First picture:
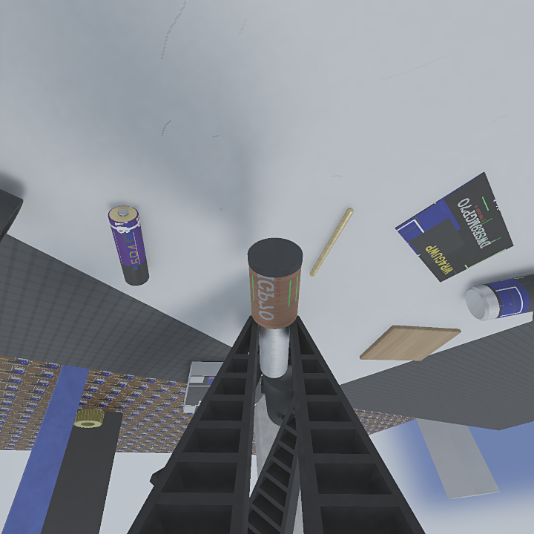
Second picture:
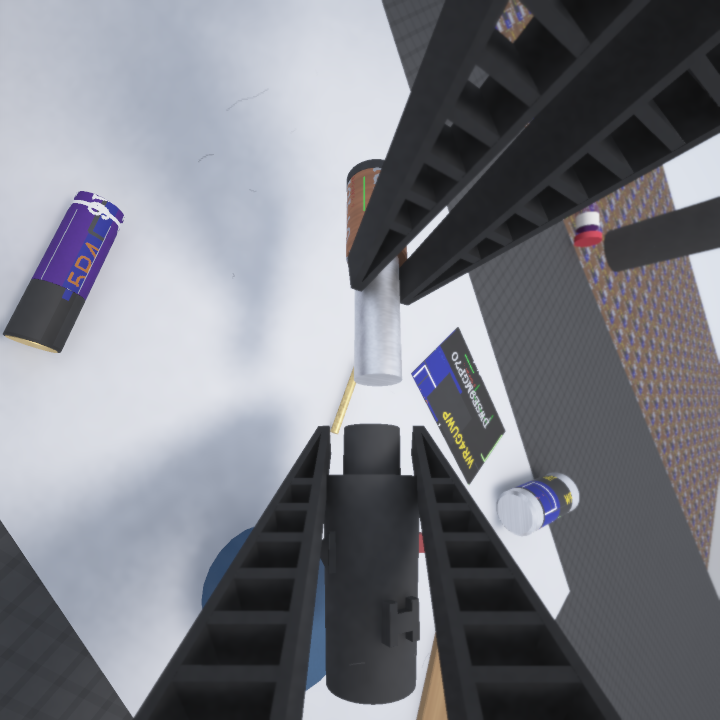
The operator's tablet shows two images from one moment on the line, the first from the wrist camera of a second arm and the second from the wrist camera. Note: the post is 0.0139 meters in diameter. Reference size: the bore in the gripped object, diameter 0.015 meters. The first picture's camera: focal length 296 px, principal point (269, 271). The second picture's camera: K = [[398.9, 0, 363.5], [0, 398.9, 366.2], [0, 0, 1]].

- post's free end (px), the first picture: (273, 365)
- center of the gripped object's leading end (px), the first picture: (287, 353)
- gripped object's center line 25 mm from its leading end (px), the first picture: (285, 376)
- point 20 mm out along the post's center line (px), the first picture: (273, 386)
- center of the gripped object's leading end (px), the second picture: (371, 427)
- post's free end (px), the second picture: (378, 380)
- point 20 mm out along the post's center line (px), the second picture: (379, 451)
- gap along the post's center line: 10.9 mm
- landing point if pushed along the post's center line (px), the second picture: (371, 394)
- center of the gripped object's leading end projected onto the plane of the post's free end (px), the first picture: (288, 341)
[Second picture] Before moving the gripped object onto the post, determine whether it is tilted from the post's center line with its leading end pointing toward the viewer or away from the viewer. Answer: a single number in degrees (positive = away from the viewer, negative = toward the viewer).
-1
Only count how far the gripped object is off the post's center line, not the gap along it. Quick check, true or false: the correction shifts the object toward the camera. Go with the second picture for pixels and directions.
True
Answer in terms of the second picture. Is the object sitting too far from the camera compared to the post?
Yes
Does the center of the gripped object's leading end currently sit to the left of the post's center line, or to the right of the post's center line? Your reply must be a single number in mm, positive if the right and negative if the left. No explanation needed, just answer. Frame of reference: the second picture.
-2.0
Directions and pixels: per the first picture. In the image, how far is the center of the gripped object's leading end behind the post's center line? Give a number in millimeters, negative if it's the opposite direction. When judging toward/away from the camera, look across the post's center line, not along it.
15.5
